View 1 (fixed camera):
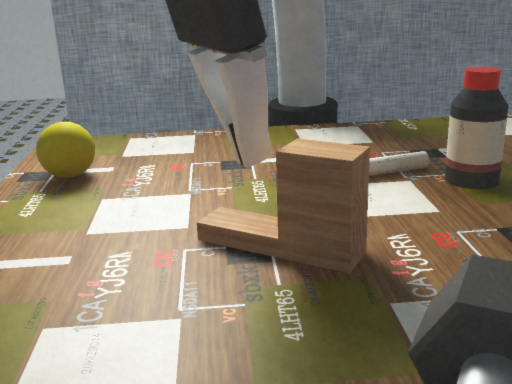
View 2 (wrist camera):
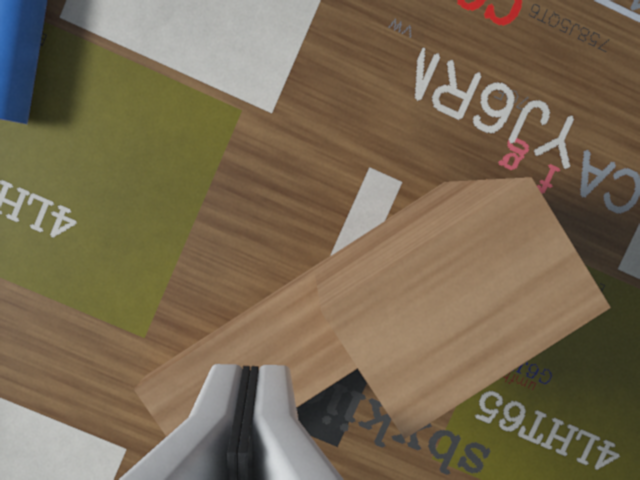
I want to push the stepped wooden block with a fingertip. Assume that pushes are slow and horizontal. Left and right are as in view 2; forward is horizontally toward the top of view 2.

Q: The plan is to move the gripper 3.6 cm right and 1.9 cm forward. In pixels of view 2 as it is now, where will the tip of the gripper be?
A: [410, 321]

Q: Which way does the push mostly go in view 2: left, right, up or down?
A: right

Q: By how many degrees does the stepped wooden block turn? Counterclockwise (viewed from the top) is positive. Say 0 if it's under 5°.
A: 0

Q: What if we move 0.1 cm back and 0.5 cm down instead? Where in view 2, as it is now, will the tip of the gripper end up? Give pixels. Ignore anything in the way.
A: [252, 402]

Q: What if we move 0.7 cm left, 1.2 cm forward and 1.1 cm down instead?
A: [225, 341]

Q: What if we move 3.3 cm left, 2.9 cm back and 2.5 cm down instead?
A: [138, 479]

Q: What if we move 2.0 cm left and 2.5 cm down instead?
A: [184, 374]
